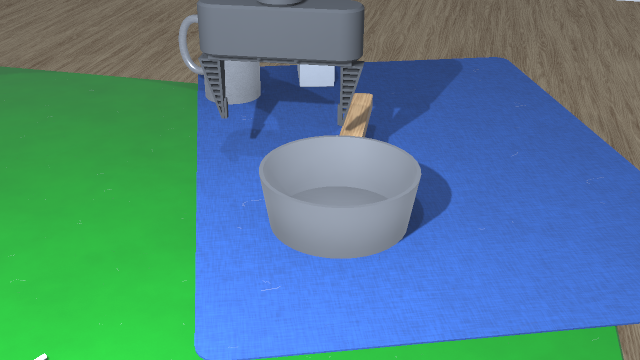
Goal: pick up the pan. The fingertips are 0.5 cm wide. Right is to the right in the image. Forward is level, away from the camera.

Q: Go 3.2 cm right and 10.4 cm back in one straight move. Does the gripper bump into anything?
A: No.
